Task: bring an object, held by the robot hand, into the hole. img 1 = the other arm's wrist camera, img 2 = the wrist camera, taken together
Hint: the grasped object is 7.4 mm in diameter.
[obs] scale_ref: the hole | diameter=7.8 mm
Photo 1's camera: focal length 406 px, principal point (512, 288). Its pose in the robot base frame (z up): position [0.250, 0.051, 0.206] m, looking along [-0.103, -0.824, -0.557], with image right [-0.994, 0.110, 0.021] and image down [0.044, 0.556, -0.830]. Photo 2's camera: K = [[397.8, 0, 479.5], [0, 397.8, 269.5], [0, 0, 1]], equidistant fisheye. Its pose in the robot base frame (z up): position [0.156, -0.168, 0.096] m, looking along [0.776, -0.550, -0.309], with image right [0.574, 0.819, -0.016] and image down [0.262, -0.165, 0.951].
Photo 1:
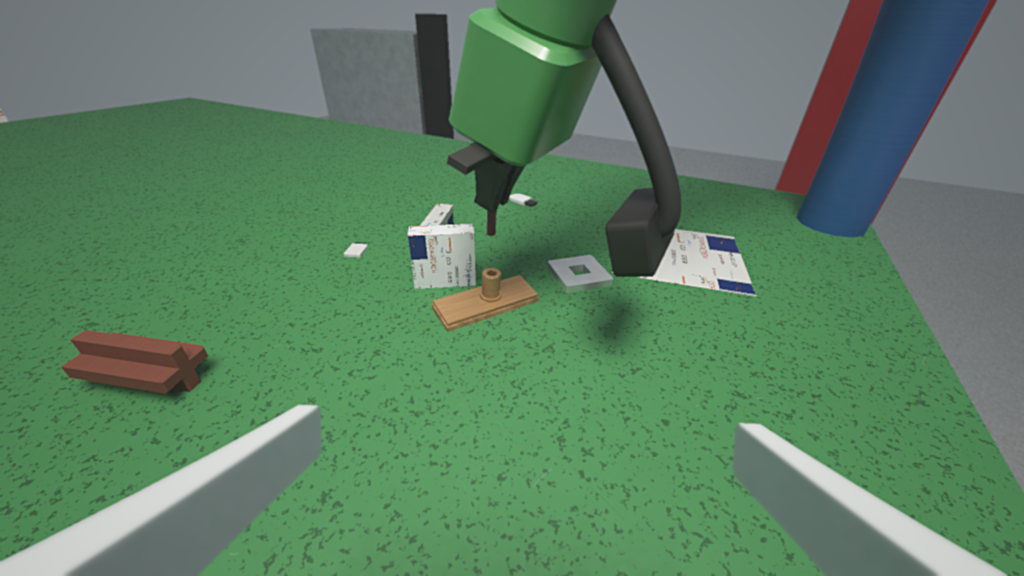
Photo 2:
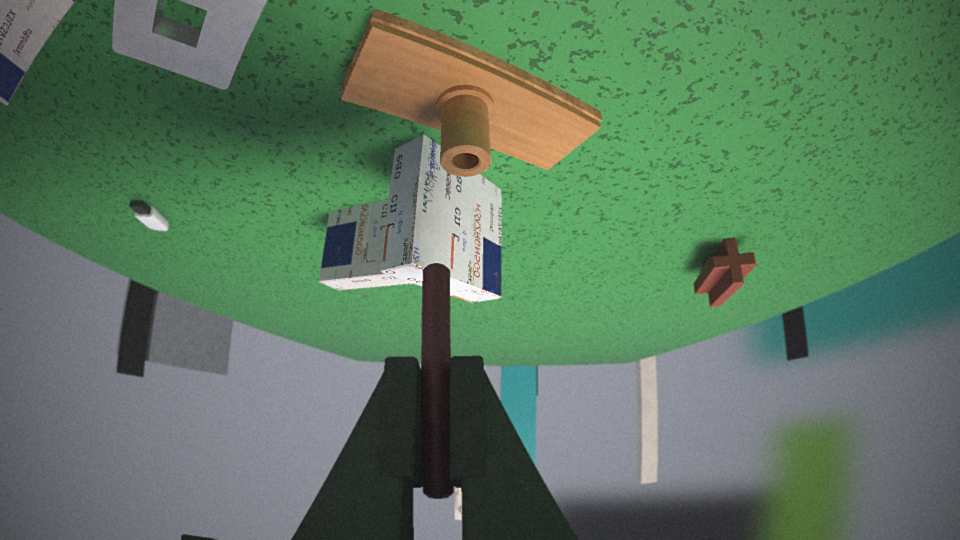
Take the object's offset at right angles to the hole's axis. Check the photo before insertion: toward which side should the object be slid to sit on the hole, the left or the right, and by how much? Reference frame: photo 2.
The right, 8.0 mm

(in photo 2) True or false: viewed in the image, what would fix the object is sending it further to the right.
True

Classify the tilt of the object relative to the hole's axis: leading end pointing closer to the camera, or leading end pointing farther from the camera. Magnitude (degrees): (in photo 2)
0.0°

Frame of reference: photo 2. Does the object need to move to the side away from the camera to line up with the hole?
No

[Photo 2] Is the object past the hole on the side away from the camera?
Yes
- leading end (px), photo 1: (491, 234)
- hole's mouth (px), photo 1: (491, 272)
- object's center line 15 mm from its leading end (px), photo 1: (491, 217)
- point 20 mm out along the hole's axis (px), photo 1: (492, 252)
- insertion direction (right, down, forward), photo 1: [-0.07, 0.78, 0.62]
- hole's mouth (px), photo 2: (465, 162)
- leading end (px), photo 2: (436, 266)
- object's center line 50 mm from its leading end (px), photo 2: (437, 460)
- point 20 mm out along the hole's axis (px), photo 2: (466, 223)
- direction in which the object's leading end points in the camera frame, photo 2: [-0.03, -0.92, 0.38]
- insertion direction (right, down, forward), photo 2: [-0.03, -0.92, 0.38]
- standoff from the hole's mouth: 0.0292 m
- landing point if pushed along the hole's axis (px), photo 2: (438, 177)
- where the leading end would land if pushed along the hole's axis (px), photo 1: (489, 265)
